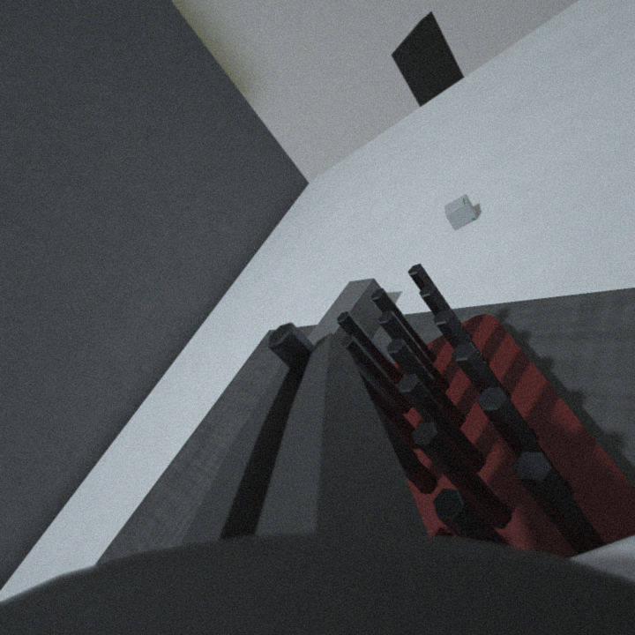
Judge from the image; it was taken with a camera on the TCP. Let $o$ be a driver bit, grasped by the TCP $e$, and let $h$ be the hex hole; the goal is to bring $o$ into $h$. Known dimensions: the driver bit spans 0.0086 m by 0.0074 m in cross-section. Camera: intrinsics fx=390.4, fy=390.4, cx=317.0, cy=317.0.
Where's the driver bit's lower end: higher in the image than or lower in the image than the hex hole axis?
Higher

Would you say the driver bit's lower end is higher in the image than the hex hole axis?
Yes

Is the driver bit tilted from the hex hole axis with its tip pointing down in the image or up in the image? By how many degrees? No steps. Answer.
0°

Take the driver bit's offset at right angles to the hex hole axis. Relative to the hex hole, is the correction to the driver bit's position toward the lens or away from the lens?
Away from the lens

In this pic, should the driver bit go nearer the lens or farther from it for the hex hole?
Farther
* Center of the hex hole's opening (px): (443, 537)
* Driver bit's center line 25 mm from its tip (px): (364, 420)
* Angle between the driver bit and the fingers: 90°
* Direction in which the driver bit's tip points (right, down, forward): [0.61, 0.68, 0.41]

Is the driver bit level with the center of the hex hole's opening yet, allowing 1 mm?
No
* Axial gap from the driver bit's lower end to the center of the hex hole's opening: 44 mm
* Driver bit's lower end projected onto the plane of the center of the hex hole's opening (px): (471, 529)
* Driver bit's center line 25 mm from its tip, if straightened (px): (364, 420)
